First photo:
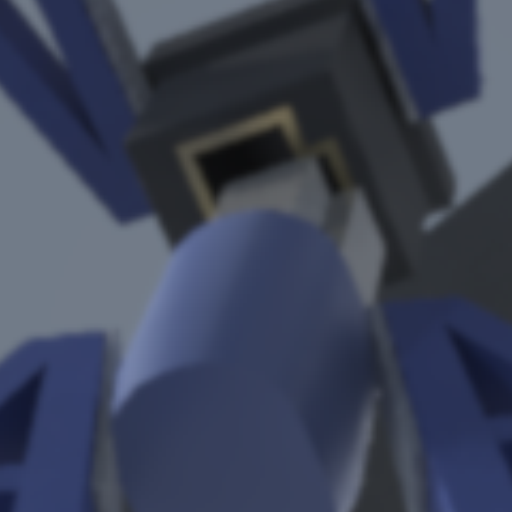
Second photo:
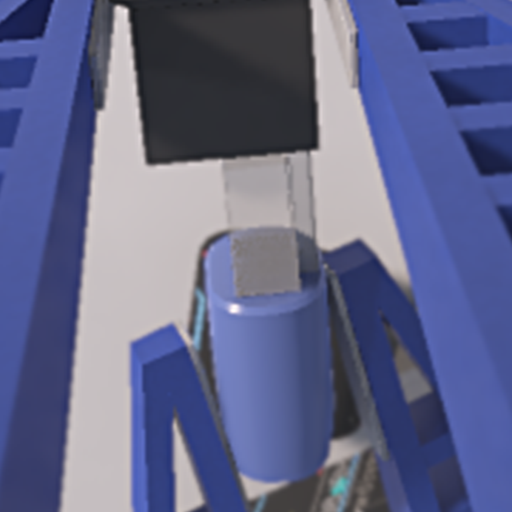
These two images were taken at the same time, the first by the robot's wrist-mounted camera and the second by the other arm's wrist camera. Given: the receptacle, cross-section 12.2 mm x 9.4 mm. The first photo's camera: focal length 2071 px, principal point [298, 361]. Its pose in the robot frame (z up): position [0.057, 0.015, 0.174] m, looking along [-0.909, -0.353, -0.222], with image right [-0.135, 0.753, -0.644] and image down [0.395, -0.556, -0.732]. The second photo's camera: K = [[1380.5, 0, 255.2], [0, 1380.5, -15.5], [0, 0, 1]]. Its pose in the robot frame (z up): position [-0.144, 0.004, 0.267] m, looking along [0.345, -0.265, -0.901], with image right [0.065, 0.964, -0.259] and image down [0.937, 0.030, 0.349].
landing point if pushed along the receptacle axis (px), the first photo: [306, 225]
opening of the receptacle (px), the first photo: [268, 212]
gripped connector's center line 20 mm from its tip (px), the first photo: [264, 355]
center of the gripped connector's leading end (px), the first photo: [300, 241]
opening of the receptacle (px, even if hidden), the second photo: [229, 119]
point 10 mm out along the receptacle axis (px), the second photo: [237, 207]
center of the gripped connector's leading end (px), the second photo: [253, 137]
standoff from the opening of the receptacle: 3.2 mm
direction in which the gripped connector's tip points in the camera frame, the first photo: [0.12, -0.41, 0.90]
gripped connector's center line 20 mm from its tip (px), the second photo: [267, 304]

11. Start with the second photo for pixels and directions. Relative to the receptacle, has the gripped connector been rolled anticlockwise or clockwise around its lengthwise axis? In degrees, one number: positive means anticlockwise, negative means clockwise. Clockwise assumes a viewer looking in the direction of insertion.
0

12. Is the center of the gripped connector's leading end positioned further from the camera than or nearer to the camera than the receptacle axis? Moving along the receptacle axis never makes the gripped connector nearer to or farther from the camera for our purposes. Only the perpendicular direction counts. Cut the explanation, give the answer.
further

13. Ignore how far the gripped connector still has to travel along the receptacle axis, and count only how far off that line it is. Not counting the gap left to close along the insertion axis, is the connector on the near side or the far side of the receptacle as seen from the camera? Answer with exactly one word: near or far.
far
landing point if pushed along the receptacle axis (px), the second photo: [251, 108]

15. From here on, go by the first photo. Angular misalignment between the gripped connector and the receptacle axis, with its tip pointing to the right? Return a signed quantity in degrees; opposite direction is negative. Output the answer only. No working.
0

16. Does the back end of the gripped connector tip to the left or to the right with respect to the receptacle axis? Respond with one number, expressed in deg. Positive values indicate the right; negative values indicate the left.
0
